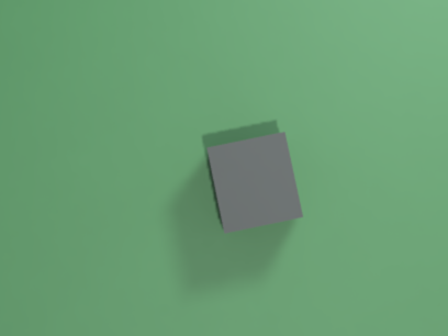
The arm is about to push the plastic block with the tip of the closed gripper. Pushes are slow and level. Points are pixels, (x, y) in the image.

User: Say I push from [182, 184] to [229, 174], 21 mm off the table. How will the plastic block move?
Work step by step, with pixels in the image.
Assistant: In the image, it goes mostly right.
The center of mass is at [253, 183].
The push's line passes above the center of mass.
Pushing right, above the center of mass, turns it clockwise.
Answer: It slides, and turns clockwise by about 10° (seen from above).
